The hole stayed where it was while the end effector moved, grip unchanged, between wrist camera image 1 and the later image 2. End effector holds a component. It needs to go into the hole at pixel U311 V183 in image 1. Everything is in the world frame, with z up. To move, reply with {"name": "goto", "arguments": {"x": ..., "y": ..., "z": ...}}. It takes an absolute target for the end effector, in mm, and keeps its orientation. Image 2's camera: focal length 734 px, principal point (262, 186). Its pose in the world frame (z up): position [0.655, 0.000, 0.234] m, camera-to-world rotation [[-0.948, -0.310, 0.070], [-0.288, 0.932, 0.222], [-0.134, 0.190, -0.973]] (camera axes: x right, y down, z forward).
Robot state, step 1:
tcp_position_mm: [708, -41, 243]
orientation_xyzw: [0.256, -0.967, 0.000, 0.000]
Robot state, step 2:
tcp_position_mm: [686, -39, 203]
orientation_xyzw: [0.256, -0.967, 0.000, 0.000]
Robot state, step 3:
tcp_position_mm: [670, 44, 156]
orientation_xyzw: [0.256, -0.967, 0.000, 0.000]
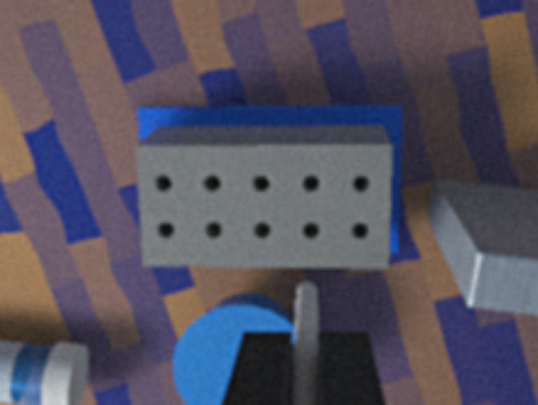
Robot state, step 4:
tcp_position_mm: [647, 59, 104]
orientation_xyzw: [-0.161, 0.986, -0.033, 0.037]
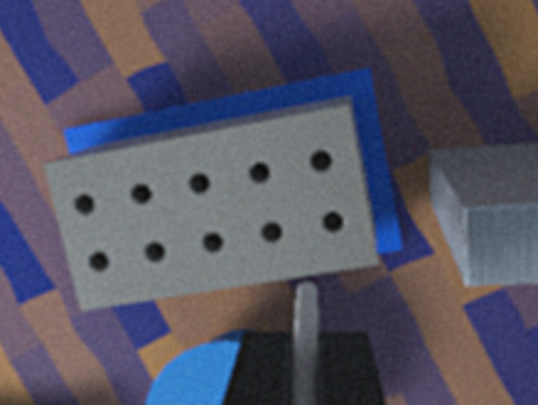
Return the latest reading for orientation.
[-0.161, 0.986, -0.033, 0.037]
